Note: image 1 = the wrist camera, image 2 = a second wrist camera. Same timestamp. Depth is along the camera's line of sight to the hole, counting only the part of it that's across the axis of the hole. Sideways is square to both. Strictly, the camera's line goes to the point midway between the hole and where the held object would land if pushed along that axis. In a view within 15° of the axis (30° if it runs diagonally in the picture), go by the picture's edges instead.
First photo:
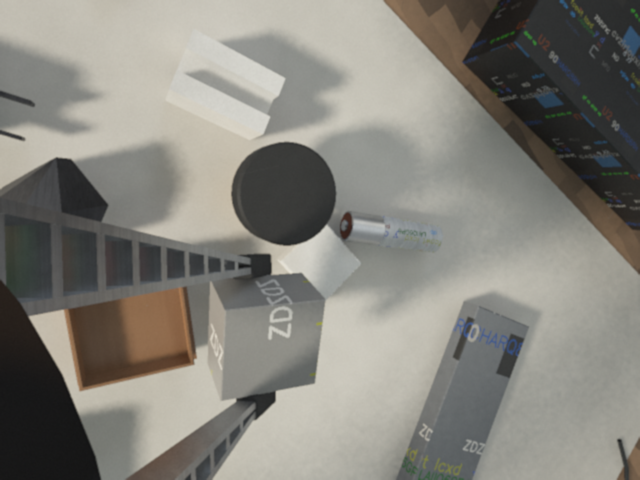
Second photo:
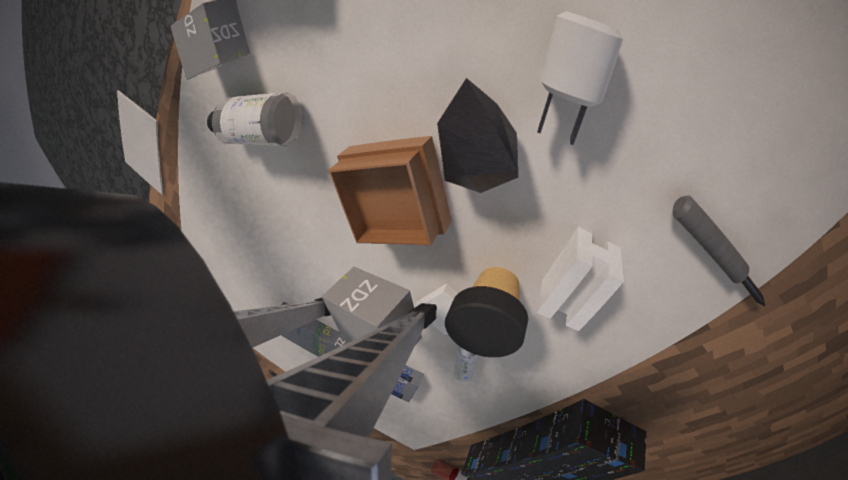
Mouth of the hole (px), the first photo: (130, 326)
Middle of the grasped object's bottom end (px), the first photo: (254, 317)
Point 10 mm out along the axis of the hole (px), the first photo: (130, 334)
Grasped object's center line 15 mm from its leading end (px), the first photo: (267, 338)
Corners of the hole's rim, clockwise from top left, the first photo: (63, 285), (177, 266), (191, 362), (82, 387)
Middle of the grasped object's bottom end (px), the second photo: (388, 302)
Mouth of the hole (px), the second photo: (378, 207)
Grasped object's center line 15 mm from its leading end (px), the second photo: (368, 323)
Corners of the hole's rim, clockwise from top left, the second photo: (330, 172), (406, 164), (427, 243), (357, 241)
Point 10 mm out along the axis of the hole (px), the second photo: (368, 219)
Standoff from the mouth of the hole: 16 mm
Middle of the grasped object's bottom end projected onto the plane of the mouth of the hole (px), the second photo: (401, 280)
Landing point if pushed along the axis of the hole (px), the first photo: (245, 306)

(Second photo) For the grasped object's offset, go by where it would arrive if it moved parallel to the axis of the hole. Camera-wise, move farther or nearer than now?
Nearer

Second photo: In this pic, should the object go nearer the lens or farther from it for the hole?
Nearer

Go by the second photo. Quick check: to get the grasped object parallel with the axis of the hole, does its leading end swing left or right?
Left

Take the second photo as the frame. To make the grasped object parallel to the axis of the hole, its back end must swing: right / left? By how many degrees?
10° right

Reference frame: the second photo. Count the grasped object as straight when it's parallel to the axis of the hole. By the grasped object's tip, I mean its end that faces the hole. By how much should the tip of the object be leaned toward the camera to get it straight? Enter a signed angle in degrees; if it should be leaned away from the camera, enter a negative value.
-11°

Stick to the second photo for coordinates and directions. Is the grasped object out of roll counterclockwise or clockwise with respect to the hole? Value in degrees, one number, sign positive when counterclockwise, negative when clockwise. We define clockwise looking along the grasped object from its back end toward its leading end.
-7

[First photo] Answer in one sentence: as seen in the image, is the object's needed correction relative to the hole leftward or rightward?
Its needed correction is leftward.

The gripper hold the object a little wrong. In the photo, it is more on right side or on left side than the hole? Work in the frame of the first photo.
Right side
